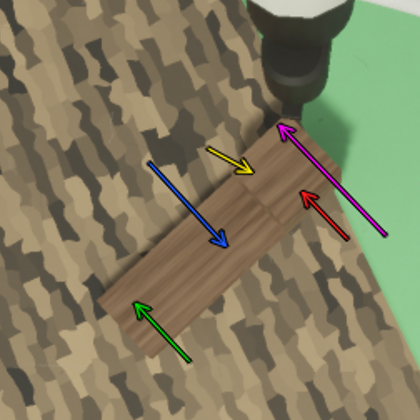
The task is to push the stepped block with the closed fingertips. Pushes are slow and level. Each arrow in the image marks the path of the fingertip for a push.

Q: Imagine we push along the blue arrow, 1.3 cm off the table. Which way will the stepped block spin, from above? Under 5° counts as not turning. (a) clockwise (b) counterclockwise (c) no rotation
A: b
